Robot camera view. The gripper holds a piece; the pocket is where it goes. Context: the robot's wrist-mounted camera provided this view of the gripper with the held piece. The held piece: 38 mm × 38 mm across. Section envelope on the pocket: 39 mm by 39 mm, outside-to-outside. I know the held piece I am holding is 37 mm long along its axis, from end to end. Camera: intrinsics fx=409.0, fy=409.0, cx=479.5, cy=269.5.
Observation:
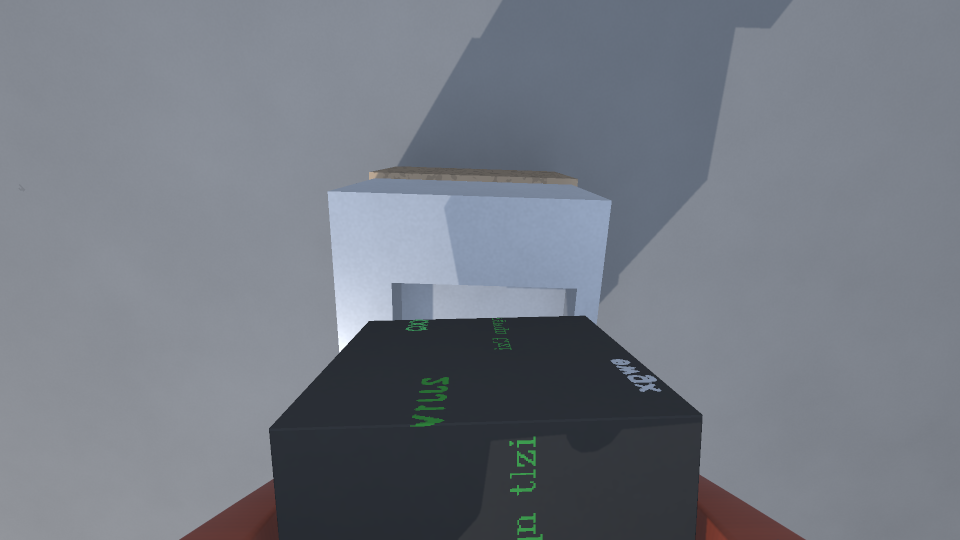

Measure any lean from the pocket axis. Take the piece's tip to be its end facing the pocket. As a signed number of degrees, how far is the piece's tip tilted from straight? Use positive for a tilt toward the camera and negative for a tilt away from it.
-8.9°
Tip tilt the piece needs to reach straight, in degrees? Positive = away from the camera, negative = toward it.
-8.9°
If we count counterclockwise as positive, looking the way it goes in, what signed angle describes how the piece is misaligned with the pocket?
2.7°
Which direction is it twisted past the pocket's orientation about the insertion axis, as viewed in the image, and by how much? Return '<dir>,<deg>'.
counterclockwise,2.7
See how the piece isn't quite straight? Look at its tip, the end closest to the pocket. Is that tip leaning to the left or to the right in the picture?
Left
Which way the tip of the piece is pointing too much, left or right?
It points too much to the left.
